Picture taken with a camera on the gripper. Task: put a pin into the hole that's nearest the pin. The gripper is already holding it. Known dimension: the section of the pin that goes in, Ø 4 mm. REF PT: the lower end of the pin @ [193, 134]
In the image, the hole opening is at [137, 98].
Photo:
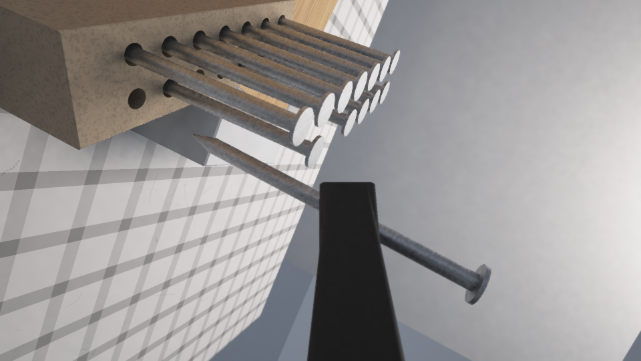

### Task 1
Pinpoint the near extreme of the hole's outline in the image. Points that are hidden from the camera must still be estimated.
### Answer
[129, 95]

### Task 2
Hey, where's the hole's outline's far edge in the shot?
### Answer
[144, 102]

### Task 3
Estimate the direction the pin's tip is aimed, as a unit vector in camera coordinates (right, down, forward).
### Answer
[-0.87, -0.45, 0.19]

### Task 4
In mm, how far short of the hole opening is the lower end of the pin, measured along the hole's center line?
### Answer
22 mm

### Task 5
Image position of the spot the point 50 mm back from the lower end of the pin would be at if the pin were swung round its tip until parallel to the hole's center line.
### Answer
[377, 222]

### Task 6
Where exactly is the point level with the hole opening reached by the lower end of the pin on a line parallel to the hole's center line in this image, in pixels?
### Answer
[127, 104]

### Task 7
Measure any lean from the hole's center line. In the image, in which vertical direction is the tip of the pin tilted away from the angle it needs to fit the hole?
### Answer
Up

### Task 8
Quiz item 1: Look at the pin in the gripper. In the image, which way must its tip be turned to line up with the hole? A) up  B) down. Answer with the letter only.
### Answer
B

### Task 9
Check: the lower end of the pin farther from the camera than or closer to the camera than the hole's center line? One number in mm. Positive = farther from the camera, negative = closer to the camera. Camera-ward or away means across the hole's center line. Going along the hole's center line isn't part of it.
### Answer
-2

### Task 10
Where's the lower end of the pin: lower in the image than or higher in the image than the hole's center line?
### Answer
lower

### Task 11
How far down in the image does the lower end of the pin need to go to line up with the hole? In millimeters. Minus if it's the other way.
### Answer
-2

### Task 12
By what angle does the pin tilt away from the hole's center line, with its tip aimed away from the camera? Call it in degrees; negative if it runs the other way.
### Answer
-4

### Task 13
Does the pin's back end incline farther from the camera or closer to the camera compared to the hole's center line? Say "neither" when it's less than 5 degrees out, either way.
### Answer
neither

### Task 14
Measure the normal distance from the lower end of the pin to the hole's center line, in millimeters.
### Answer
3 mm
